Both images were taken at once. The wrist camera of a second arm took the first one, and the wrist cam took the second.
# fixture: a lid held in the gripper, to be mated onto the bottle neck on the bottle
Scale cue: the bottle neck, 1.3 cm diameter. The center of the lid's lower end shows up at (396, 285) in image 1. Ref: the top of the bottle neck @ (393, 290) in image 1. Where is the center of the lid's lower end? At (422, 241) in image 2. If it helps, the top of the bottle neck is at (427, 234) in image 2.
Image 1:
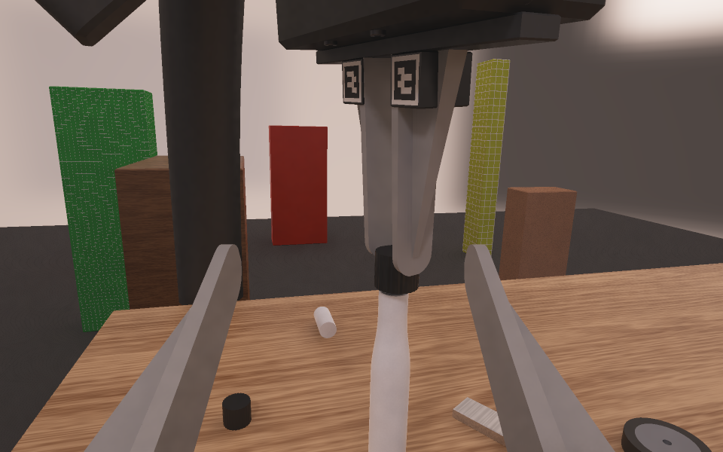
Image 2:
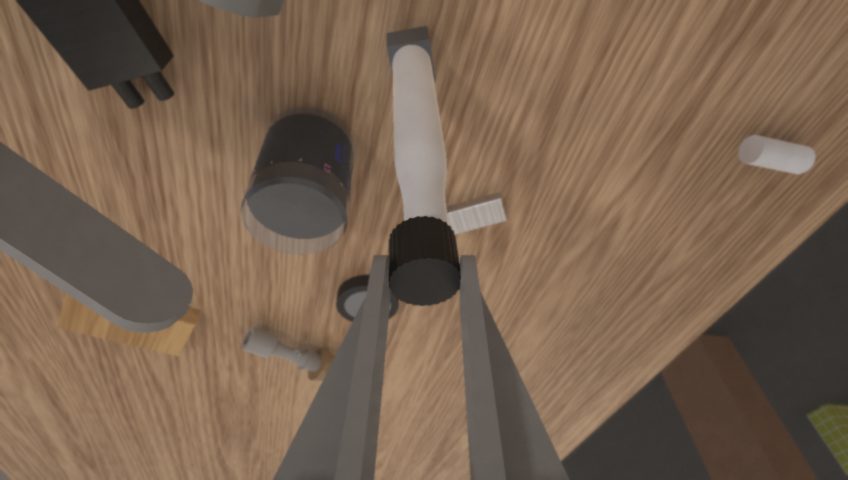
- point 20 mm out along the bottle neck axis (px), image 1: (395, 246)
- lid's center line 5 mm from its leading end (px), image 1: (396, 274)
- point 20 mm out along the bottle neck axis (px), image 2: (432, 287)
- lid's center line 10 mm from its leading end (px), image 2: (424, 267)
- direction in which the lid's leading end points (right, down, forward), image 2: [-0.07, -0.69, 0.72]
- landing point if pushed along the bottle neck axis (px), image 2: (421, 234)
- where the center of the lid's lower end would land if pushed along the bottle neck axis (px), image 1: (396, 291)
